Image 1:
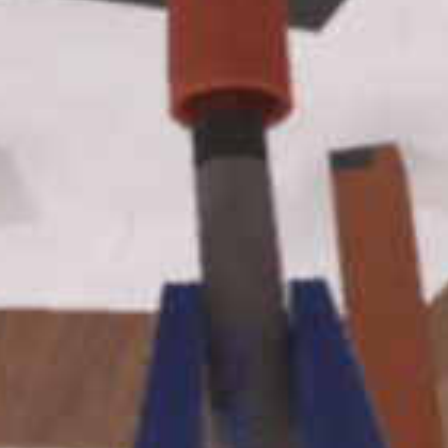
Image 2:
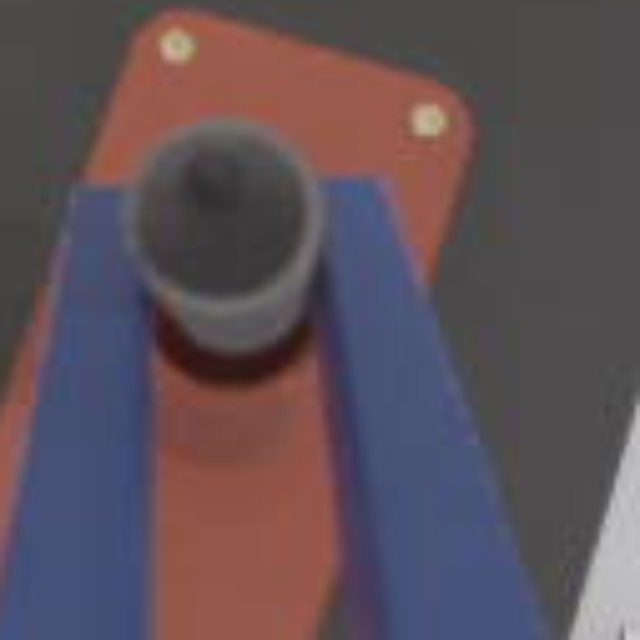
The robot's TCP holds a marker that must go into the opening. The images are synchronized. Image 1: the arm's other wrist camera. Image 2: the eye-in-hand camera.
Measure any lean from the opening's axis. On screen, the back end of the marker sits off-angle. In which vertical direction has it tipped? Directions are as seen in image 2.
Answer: Down

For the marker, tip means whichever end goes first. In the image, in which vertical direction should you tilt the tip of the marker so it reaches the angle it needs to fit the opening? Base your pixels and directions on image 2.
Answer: Down

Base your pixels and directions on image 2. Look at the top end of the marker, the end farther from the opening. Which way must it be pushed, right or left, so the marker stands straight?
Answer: Right

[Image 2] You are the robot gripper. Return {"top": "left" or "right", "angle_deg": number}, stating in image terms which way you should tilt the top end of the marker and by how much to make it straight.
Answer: {"top": "right", "angle_deg": 2}

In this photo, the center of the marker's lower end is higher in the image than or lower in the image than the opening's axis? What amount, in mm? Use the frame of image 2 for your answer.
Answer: Higher, 0.9 mm

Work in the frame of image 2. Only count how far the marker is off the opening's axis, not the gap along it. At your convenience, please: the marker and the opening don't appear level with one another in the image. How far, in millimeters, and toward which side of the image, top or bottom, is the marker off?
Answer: Toward the top, 0.9 mm

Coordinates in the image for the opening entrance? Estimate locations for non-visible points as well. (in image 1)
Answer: (230, 111)

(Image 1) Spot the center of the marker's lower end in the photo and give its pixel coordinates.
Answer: (227, 124)

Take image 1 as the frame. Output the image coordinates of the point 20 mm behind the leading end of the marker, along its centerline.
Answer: (238, 246)

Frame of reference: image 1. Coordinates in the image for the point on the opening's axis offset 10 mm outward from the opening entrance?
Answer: (233, 172)

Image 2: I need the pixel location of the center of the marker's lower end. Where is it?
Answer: (237, 289)

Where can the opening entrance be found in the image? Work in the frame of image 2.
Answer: (230, 302)

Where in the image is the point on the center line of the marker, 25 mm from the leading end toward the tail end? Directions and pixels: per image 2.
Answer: (232, 268)

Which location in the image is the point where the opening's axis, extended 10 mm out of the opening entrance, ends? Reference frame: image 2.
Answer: (233, 283)

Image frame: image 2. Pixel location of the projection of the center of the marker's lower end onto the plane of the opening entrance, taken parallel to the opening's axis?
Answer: (236, 292)

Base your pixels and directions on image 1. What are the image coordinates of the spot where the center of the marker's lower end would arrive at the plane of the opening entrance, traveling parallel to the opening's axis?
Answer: (227, 114)
